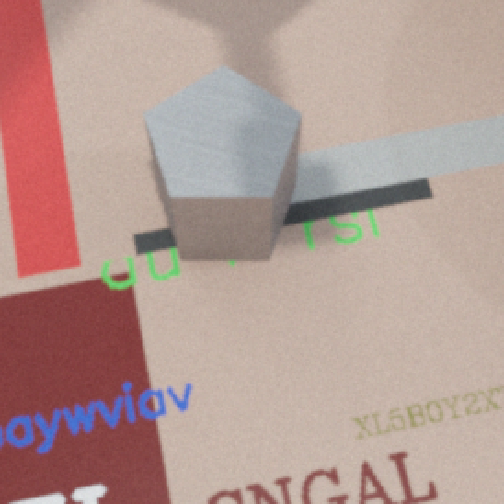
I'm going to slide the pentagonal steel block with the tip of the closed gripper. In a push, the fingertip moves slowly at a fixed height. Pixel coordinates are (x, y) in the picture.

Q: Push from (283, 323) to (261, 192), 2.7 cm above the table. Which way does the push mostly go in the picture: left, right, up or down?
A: up

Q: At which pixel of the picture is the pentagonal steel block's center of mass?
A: (224, 173)

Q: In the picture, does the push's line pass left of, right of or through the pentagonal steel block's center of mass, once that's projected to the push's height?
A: Right of it

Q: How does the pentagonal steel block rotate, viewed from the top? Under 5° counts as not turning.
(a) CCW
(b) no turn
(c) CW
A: a
